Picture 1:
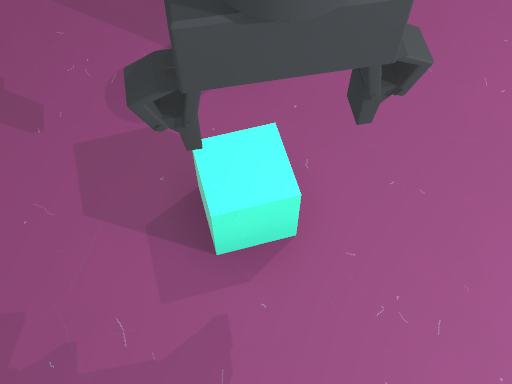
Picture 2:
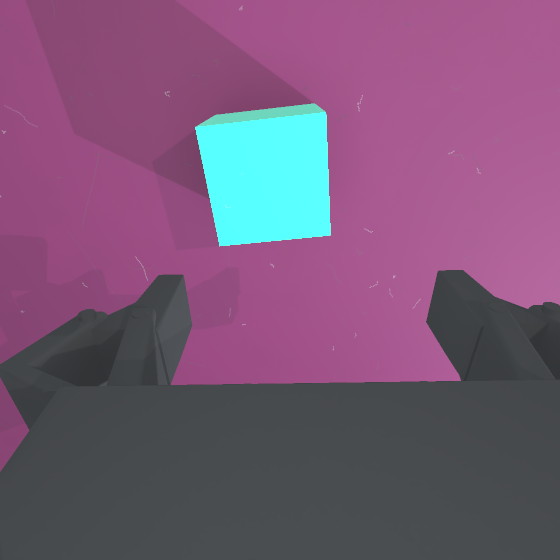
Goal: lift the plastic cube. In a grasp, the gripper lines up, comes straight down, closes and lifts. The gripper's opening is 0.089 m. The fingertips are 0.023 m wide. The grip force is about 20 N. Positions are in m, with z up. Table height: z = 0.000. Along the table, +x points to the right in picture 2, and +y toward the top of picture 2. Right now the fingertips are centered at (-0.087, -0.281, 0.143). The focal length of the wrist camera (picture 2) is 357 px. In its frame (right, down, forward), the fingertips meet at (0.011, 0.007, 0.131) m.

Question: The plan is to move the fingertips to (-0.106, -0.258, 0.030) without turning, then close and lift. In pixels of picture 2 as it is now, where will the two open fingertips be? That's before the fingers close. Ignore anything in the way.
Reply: (193, 168) and (339, 165)

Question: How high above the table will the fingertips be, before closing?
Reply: 0.030 m

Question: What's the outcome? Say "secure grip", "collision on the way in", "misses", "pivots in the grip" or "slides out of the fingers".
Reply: secure grip
